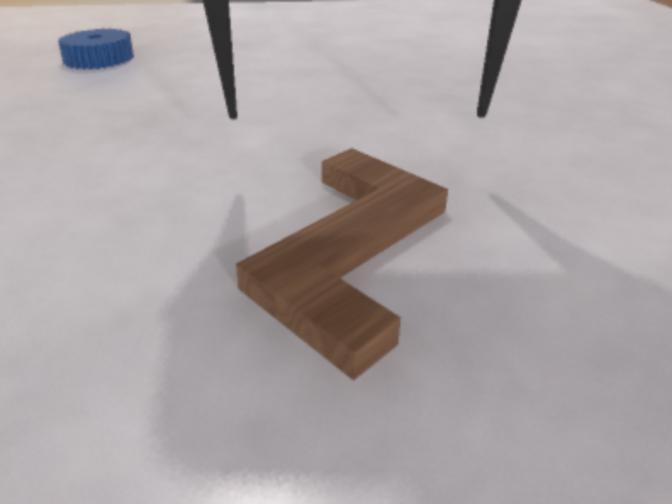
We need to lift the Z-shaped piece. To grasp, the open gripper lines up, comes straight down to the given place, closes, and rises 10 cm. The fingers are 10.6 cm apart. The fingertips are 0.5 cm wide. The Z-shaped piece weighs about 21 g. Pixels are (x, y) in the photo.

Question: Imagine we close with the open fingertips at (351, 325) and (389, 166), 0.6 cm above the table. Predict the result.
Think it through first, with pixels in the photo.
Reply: Way in: a finger hits the Z-shaped piece at (358, 319).
Answer: A finger hits the Z-shaped piece on the way in.
